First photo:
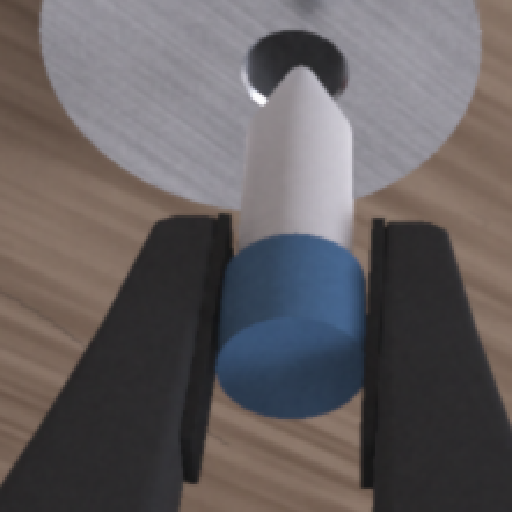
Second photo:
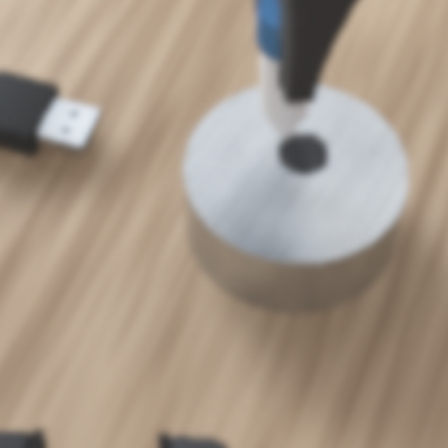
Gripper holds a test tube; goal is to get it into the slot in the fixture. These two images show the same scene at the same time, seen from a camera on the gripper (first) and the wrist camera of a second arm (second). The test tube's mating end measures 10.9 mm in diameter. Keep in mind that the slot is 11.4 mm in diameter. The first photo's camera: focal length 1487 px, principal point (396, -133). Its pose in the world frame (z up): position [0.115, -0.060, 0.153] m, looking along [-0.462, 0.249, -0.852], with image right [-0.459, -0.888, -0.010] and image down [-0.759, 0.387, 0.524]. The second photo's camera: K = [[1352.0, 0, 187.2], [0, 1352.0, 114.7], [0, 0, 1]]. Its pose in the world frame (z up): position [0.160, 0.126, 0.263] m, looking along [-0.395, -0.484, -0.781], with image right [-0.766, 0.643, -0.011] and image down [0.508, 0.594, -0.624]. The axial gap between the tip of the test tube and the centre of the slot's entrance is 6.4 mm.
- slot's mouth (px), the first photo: (295, 72)
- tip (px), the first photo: (300, 76)
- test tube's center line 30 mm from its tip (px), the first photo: (294, 287)
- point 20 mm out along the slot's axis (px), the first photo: (281, 197)
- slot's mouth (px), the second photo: (304, 152)
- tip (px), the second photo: (283, 134)
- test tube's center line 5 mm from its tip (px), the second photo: (284, 119)
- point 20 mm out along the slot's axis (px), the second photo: (309, 96)
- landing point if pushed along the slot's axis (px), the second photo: (282, 152)
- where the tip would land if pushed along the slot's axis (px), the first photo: (304, 39)

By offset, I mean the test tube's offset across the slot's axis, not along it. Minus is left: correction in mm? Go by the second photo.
4.9 mm
